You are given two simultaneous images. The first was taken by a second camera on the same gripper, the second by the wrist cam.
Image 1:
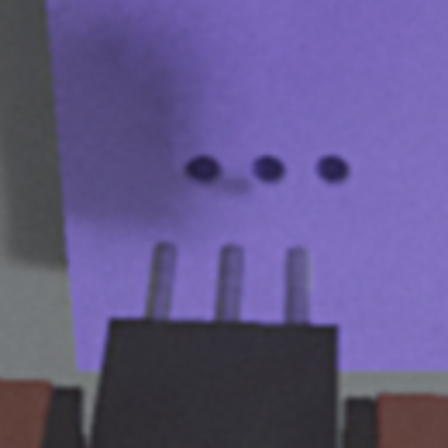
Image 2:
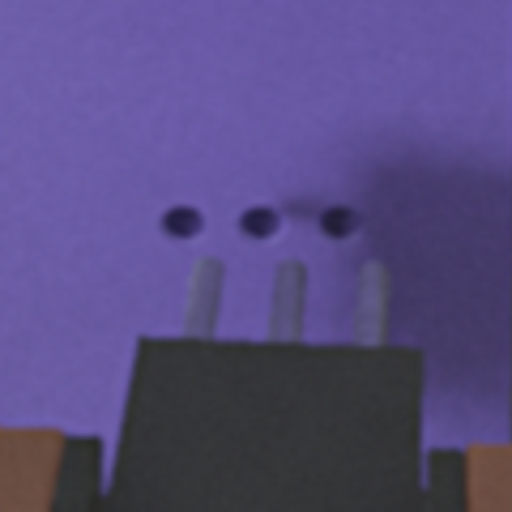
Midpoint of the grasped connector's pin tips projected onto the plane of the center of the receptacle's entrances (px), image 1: (237, 193)

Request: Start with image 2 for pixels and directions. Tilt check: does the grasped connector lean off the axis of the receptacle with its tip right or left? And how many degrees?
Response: 0°

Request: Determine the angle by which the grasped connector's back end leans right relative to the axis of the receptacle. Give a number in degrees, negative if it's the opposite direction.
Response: 0
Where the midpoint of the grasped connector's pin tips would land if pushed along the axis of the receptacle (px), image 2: (297, 198)
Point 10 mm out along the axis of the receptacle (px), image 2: (248, 345)
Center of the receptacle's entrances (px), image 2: (262, 225)
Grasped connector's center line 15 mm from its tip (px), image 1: (217, 425)
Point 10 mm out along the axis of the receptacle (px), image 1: (260, 265)

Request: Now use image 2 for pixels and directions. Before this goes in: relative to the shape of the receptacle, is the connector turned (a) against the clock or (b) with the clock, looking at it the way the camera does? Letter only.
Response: b

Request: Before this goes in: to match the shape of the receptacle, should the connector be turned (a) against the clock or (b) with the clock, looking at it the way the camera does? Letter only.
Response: a
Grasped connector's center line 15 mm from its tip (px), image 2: (271, 467)

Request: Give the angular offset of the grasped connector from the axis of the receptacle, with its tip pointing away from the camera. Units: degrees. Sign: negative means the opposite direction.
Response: 2
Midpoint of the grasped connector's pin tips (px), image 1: (232, 252)
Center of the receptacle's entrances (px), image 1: (266, 171)
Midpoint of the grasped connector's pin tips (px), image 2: (291, 272)

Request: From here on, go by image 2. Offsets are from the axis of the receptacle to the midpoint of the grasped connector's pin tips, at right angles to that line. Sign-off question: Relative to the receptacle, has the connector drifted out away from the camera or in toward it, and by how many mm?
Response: In toward the camera, 2.5 mm

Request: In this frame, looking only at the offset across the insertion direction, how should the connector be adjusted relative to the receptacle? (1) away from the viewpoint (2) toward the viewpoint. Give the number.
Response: 1

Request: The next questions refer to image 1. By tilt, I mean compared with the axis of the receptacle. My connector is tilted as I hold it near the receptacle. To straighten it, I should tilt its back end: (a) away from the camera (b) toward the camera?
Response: b

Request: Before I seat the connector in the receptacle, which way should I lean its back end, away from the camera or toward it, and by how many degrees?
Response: Toward the camera, by 2 degrees.
